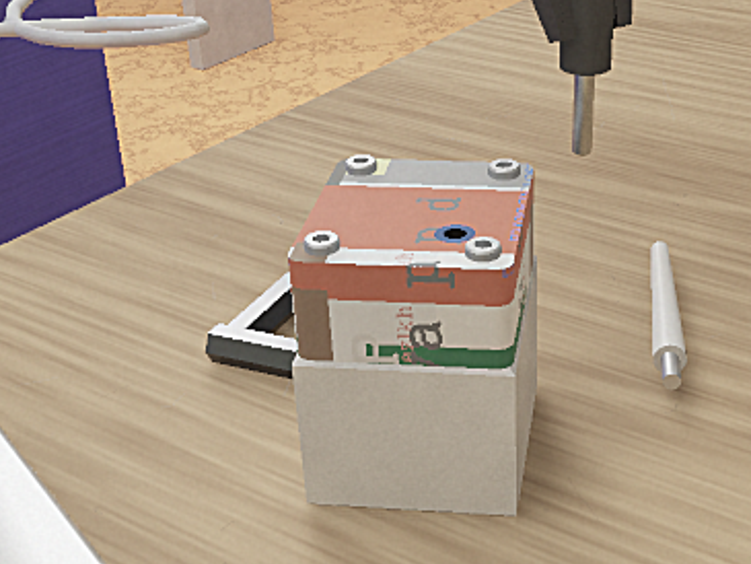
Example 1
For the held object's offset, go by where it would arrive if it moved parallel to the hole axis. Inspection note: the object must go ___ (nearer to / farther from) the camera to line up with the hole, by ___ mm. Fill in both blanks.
Nearer to, 32.3 mm
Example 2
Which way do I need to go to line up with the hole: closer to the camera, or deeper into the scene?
Closer to the camera.
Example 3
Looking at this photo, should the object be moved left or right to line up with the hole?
It should be moved left.
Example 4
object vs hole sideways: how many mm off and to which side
24.0 mm, right
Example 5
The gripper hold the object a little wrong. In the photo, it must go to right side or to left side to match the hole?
Left side
